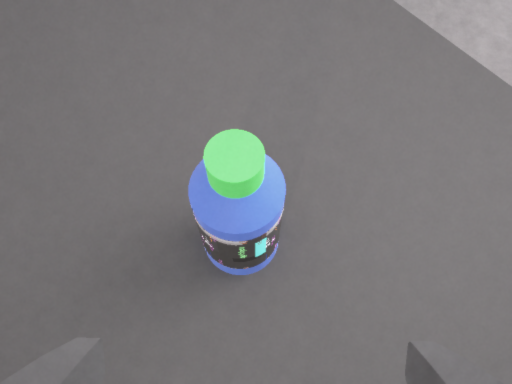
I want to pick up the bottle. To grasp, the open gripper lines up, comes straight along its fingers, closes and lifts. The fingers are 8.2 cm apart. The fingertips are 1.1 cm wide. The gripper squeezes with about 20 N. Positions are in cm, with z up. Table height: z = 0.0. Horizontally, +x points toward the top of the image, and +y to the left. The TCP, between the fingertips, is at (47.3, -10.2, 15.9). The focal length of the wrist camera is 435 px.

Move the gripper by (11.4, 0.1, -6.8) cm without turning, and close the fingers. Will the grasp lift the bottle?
Yes
